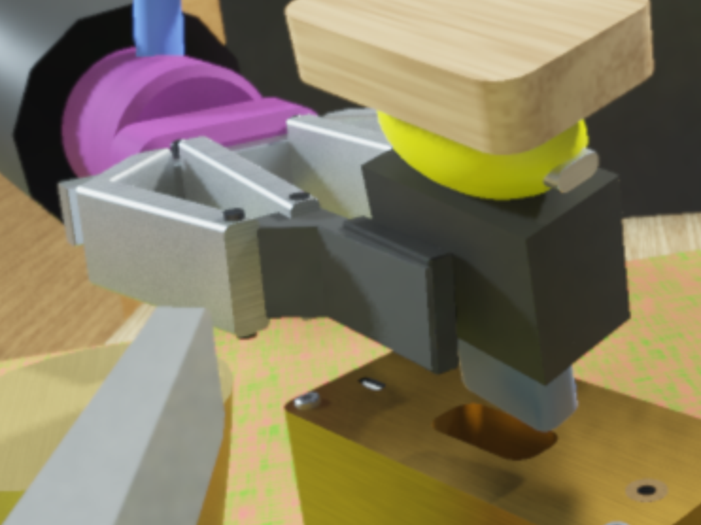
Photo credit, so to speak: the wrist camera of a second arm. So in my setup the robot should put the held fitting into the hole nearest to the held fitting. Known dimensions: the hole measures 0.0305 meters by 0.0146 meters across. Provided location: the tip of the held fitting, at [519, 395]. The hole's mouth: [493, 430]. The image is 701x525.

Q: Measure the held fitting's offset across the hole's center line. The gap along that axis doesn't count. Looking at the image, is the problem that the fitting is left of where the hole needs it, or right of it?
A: It's right of it.
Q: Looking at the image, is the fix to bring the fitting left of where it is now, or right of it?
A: The fix is to bring it left.
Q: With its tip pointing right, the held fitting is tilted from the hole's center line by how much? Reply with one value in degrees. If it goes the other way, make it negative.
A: 2.1
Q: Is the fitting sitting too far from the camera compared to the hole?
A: No
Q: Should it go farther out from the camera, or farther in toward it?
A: Farther out from the camera, 8.1 mm.
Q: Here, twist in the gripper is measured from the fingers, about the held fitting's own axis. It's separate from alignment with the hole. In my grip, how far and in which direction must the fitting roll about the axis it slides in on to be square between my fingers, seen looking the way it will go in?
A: 6.9° clockwise
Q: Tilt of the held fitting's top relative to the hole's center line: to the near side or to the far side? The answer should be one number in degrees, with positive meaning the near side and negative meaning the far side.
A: 14.6
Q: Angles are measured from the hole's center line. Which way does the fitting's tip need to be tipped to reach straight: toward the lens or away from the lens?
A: Toward the lens, by 14.6°.
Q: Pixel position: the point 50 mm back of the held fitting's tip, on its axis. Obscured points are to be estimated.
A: [488, 193]
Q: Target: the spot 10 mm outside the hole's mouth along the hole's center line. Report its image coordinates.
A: [488, 388]
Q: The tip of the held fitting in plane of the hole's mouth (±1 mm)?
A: No
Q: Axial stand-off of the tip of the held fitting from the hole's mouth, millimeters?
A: 11.7 mm
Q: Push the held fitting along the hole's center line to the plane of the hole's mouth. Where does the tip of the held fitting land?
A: [524, 445]
